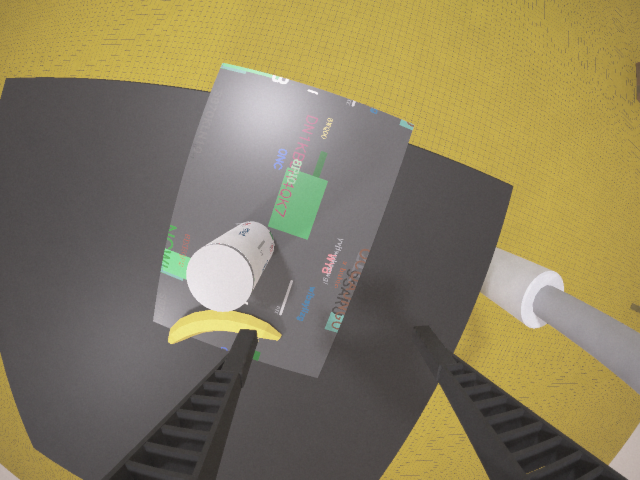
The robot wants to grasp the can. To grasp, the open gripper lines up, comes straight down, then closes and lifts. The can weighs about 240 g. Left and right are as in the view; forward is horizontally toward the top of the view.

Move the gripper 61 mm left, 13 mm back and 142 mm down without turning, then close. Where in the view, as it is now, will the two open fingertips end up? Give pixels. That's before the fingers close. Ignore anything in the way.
(219, 272) and (295, 272)

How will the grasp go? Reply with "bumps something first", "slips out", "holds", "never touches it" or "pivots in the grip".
bumps something first
